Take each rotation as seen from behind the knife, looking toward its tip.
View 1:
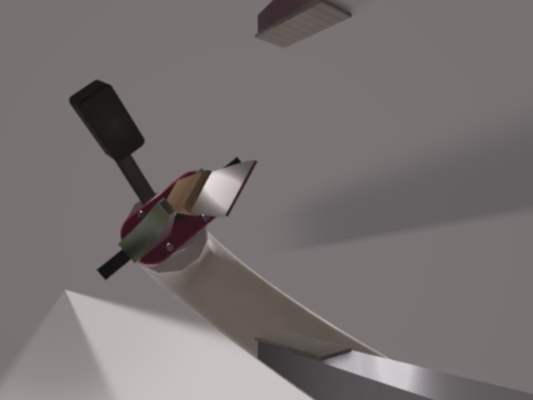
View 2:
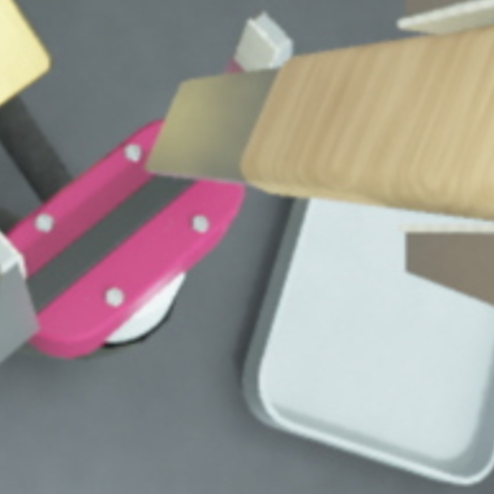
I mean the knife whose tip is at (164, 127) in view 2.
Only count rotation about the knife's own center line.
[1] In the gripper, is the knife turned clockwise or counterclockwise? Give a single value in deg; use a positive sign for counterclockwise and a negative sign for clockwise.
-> -22.4

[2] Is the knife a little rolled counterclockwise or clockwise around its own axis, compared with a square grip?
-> Clockwise
